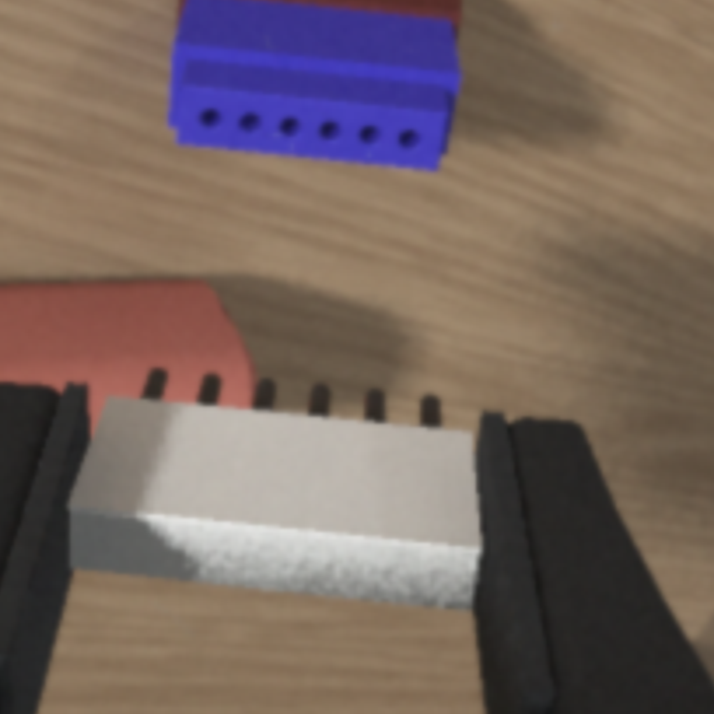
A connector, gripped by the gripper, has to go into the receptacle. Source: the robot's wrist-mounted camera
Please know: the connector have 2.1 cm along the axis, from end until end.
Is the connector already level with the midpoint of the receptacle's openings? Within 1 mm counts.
No
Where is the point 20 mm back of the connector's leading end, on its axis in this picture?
(271, 552)
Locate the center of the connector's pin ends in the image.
(293, 389)
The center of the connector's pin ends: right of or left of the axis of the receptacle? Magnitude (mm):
0 mm
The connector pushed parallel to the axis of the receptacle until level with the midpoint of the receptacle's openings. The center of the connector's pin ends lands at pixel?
(308, 146)
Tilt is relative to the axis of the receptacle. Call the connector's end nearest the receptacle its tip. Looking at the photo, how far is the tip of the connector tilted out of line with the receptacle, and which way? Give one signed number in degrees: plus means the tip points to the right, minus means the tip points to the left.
3°
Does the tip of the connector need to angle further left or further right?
Further left
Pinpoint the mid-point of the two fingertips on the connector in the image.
(281, 455)
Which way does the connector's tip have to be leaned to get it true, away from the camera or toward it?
Toward
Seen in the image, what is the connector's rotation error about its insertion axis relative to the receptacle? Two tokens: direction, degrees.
anticlockwise 2
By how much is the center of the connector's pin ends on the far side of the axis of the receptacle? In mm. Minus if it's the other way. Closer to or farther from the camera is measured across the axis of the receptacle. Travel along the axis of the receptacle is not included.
+2
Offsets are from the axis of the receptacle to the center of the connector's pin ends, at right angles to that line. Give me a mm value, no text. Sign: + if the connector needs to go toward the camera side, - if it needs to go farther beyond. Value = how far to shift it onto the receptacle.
2
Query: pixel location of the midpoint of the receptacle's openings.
(310, 130)
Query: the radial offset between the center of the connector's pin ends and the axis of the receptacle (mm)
2 mm
